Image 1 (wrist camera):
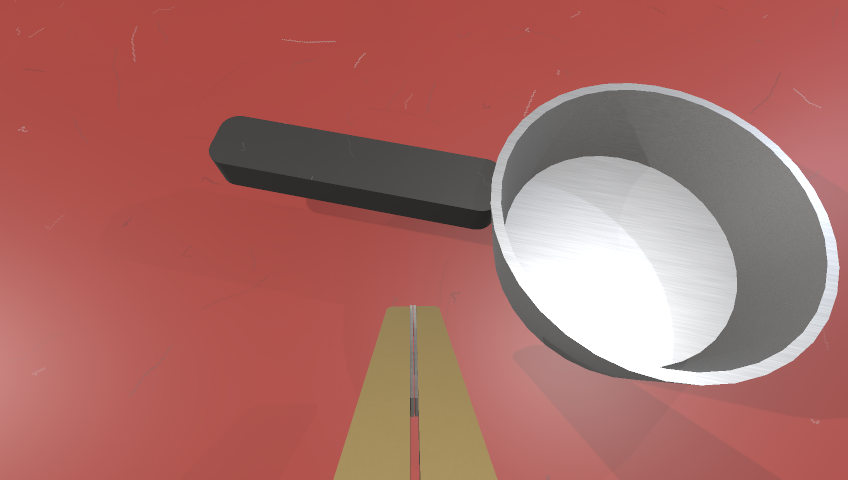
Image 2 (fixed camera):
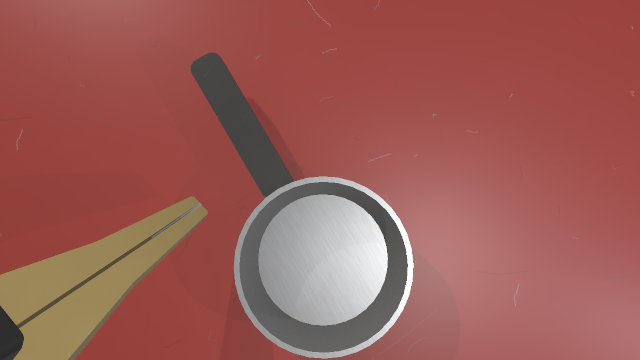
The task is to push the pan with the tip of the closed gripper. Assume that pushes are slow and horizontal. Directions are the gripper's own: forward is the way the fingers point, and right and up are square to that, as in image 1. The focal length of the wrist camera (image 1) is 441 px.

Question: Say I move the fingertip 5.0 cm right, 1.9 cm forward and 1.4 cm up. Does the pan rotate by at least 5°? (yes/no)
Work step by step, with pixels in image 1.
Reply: The push goes from (413, 313) to (561, 243).
In image 1, it goes mostly right.
The center of mass is at (603, 234). Projected to the push's height, it's at (621, 213).
The push's line passes through the center of mass.
Pushing right, through the center of mass, slides it with almost no turn.
Answer: no
